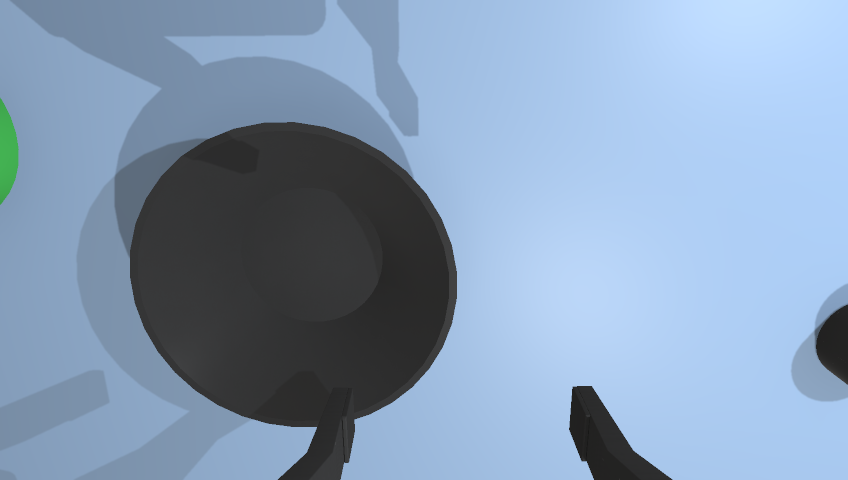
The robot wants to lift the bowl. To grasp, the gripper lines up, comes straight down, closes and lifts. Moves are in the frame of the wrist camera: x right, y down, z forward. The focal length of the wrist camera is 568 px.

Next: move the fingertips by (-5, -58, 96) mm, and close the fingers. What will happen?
It swings in the fingers, since they grip too far from its center of mass.

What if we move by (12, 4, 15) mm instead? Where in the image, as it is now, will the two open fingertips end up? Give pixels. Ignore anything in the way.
(397, 408) and (595, 407)

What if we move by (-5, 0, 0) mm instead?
(335, 409) and (551, 407)

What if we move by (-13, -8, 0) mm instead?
(309, 380) and (525, 378)

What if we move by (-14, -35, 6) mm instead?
(309, 287) and (517, 285)
